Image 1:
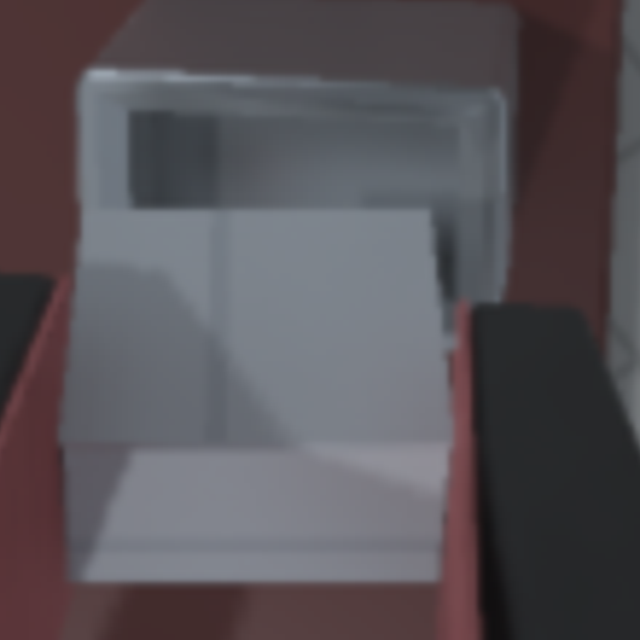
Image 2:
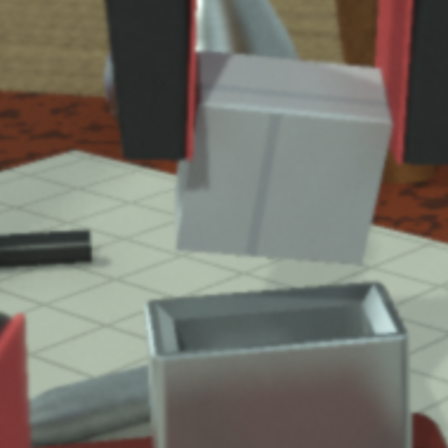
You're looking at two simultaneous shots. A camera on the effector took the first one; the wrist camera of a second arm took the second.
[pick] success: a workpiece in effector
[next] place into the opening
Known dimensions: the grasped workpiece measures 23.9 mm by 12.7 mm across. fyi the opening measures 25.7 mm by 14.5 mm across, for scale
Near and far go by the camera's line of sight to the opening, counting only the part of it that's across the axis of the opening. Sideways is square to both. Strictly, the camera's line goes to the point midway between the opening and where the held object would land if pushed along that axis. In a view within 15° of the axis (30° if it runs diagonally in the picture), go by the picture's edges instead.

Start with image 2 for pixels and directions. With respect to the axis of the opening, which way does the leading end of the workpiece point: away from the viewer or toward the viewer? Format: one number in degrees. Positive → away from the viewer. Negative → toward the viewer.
18

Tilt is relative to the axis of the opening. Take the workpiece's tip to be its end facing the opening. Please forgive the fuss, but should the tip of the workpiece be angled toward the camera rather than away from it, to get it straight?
Yes

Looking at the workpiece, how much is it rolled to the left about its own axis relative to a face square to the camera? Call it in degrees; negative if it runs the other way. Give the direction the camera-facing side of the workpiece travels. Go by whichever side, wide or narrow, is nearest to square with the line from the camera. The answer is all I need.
-9

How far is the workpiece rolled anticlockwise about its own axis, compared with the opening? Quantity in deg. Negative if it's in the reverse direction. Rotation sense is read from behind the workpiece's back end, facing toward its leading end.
-2

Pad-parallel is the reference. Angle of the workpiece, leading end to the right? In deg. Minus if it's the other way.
-5

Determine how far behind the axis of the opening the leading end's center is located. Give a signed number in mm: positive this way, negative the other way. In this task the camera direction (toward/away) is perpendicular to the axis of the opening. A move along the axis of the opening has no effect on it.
0

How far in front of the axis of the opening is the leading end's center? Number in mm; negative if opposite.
0

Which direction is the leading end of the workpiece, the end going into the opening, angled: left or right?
left

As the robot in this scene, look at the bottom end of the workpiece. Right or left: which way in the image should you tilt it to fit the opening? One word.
right
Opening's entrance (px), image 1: (287, 215)
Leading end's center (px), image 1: (256, 275)
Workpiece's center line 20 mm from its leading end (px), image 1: (256, 487)
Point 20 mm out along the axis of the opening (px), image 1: (244, 321)
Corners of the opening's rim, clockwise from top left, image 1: (121, 117), (458, 133), (453, 311), (126, 292)
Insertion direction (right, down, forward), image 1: [0.14, -0.28, 0.95]
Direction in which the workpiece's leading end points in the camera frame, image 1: [-0.01, -0.58, 0.82]
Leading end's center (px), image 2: (266, 230)
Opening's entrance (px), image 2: (273, 316)
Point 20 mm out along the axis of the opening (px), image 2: (268, 171)
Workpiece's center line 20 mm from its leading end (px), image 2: (290, 101)
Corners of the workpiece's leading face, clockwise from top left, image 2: (173, 194), (352, 209), (361, 267), (175, 252)
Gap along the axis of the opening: 12 mm
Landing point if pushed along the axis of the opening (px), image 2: (270, 317)
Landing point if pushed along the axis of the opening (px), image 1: (281, 214)

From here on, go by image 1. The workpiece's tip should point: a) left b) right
b
